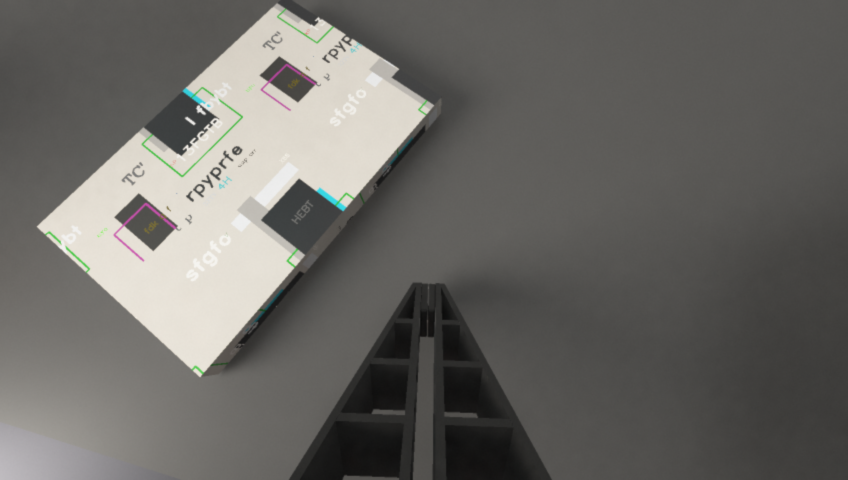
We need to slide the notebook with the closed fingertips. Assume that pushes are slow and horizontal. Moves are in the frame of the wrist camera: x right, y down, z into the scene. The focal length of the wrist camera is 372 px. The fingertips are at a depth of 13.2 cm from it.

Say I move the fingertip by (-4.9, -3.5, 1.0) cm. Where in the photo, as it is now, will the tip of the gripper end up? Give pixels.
(301, 200)

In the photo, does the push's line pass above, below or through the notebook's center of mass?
Through it

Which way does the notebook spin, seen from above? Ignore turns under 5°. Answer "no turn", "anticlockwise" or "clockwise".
no turn

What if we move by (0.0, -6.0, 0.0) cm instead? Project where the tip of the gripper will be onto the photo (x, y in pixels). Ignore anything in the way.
(428, 127)
